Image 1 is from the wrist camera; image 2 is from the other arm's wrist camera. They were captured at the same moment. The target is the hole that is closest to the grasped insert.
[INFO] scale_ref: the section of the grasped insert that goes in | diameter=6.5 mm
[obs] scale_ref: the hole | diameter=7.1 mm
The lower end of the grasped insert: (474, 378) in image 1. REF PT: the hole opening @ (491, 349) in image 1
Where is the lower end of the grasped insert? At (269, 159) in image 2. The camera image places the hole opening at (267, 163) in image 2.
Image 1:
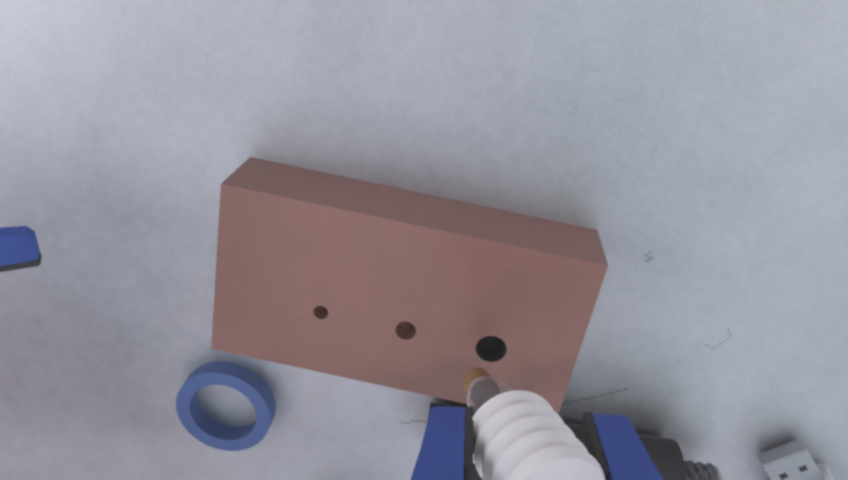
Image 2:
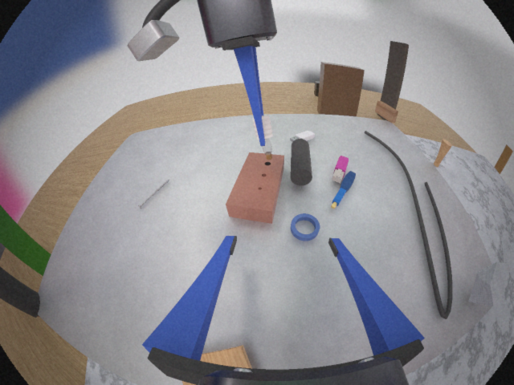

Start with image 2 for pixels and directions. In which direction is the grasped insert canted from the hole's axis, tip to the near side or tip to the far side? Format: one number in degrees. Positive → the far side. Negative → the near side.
-19.0
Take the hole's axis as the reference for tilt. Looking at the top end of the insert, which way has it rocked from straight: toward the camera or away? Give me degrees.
Away from the camera, 19.0°
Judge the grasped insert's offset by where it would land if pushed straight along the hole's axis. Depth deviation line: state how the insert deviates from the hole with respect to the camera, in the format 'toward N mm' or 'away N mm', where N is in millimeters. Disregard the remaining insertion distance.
toward 3.4 mm
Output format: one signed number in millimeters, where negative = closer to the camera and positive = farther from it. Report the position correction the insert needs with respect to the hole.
3.4
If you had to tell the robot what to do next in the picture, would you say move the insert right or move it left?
I'd say move it left.
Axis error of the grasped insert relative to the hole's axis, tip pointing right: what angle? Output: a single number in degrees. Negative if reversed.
+9.7
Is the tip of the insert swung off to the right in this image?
Yes.
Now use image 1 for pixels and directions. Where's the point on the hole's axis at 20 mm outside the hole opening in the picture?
(489, 402)
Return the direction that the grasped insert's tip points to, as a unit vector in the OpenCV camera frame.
[-0.22, -0.24, 0.95]
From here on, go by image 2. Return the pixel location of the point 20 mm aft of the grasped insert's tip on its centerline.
(265, 141)
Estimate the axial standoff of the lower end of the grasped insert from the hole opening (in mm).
8.9
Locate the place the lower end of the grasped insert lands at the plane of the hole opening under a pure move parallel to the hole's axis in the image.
(269, 165)
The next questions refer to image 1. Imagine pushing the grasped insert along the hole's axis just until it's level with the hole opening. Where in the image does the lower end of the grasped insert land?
(476, 356)
